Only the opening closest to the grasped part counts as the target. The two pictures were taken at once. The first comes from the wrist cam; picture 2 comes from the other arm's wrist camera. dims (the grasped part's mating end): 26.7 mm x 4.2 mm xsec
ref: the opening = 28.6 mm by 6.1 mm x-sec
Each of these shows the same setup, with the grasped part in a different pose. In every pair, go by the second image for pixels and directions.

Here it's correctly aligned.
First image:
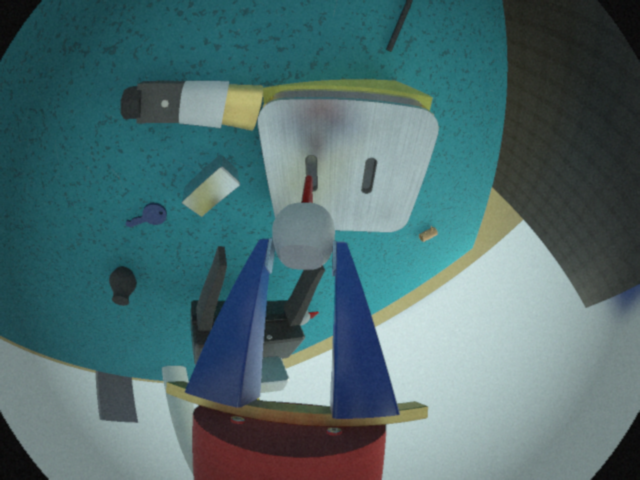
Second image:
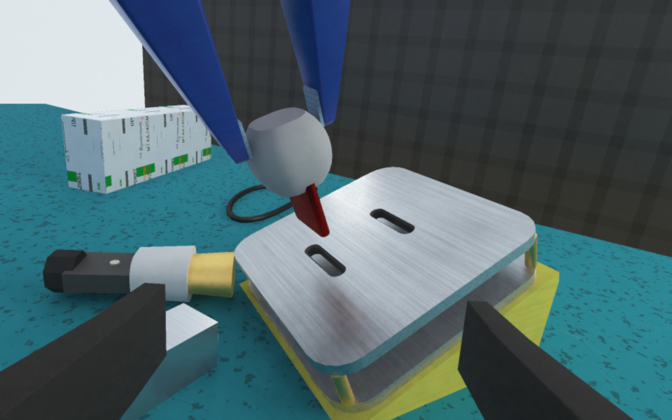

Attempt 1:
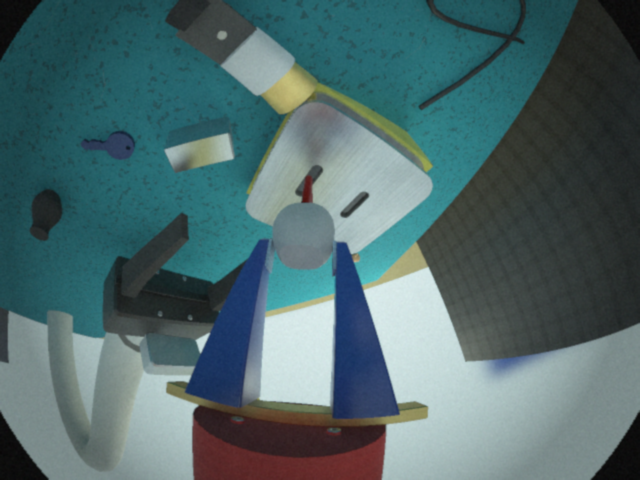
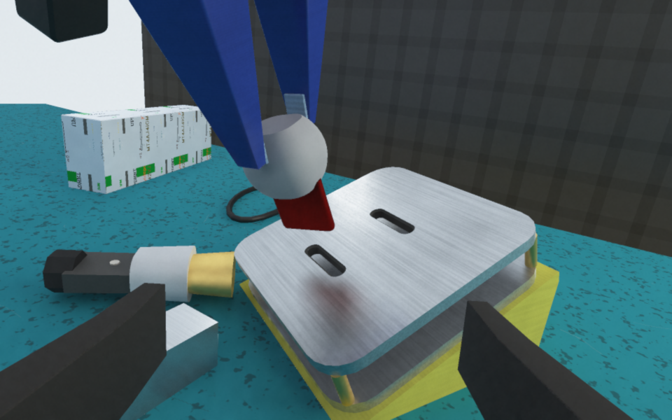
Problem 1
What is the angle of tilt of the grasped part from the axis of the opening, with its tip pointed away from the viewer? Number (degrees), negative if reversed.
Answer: 0
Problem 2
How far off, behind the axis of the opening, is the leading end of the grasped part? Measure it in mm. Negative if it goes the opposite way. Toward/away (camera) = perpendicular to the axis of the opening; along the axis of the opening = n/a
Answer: 4.3
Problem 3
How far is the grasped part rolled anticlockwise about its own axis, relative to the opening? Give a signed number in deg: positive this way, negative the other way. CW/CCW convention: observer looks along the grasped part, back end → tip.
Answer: 32
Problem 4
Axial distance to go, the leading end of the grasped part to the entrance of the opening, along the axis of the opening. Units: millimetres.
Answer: 16.0 mm

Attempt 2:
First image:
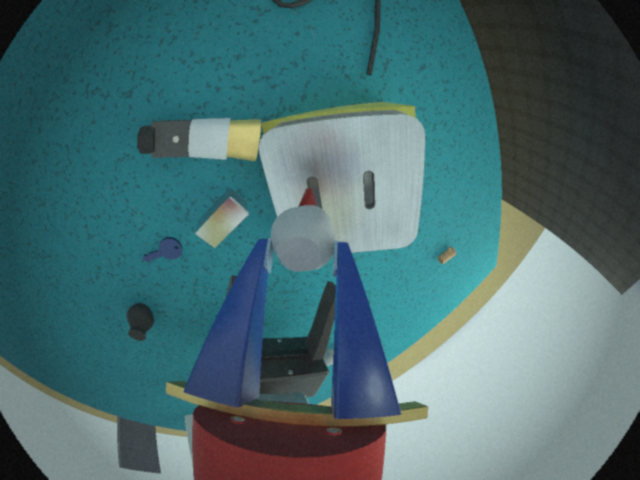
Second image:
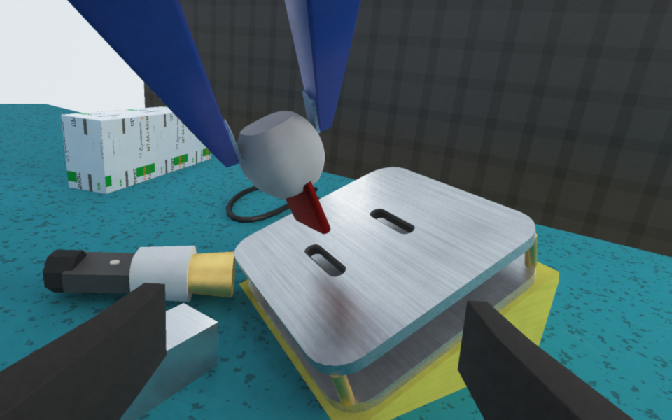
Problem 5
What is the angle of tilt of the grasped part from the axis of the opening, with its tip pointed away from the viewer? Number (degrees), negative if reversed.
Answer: -1
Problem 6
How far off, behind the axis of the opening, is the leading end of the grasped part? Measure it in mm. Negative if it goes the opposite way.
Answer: 2.5
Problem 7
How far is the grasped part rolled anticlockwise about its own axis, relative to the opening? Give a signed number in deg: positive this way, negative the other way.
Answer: 6
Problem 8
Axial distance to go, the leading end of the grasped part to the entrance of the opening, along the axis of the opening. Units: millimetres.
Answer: 17.8 mm
